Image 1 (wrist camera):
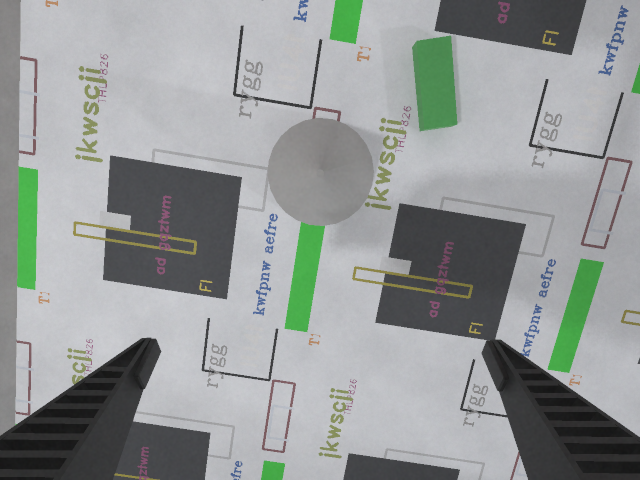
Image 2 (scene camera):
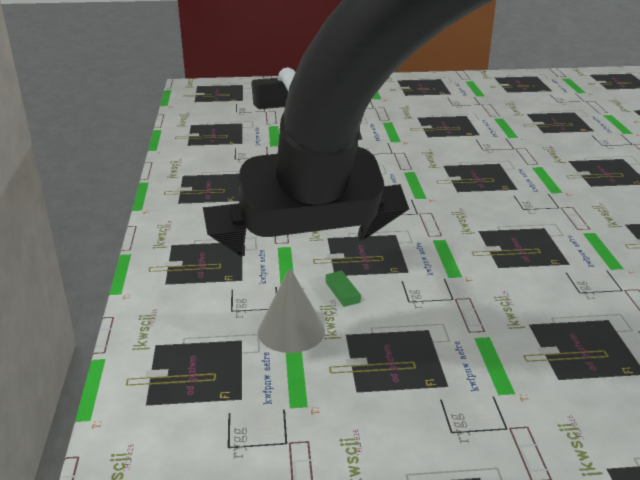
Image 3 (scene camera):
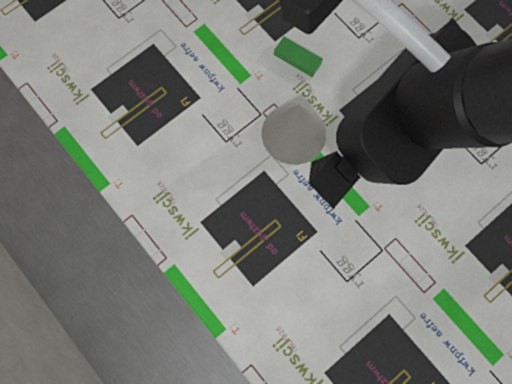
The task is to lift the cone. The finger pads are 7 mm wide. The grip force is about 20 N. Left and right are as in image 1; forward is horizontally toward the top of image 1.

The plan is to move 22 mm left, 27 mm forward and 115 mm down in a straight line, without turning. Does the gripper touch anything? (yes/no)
no
